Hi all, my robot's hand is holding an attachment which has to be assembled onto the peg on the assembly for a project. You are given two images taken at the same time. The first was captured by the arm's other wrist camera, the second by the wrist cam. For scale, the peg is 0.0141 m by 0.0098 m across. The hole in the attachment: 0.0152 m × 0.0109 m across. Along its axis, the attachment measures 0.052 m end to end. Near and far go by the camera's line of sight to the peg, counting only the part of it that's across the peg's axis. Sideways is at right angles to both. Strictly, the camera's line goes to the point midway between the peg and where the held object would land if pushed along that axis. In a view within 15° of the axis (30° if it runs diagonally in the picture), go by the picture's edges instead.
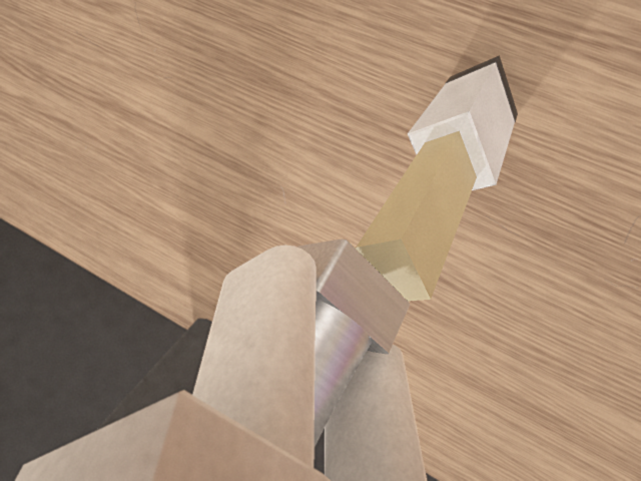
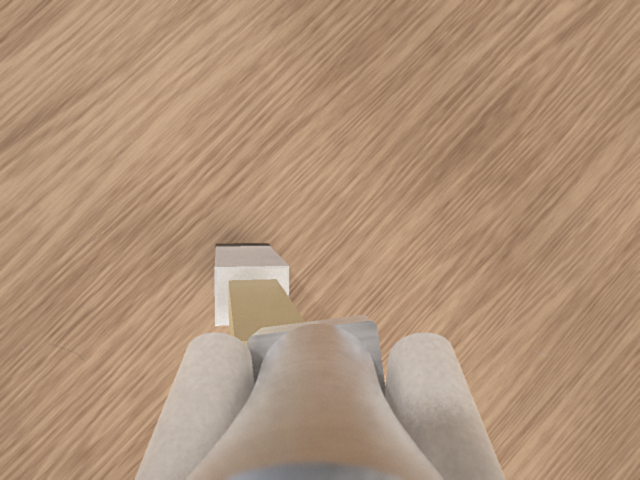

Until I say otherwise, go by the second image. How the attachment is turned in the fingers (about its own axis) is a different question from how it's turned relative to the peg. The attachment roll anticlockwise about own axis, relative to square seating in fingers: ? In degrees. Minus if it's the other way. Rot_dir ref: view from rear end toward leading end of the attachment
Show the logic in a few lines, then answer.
Across its leading end, its midline runs from (261, 371) to (373, 357)
Square in the fingers, that would run from (261, 364) to (374, 364)
So it's rolled about 7° anticlockwise
Final answer: 7
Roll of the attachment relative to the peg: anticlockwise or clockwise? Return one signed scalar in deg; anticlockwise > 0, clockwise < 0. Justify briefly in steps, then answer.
Across its leading end, its midline runs from (261, 371) to (373, 357)
Matched to the peg, that would run from (261, 364) to (374, 364)
So it's rolled about 7° anticlockwise
Final answer: 7
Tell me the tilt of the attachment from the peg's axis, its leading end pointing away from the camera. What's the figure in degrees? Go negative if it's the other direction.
17
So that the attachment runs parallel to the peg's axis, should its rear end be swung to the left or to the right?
right
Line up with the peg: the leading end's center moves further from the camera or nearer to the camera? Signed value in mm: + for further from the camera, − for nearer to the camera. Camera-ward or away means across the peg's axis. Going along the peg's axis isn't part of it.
0.2
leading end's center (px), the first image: (352, 274)
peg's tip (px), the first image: (392, 273)
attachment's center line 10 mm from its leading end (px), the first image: (327, 322)
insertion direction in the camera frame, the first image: [0.44, -0.57, 0.69]
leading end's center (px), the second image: (317, 364)
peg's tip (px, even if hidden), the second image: (275, 366)
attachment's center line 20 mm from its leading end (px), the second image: (317, 401)
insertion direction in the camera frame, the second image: [-0.24, -0.11, 0.96]
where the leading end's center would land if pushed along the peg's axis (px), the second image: (308, 348)
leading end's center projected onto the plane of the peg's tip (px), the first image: (367, 250)
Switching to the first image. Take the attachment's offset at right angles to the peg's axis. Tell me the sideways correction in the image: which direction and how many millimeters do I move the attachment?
Right, 6.2 mm
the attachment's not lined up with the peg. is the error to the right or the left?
to the left
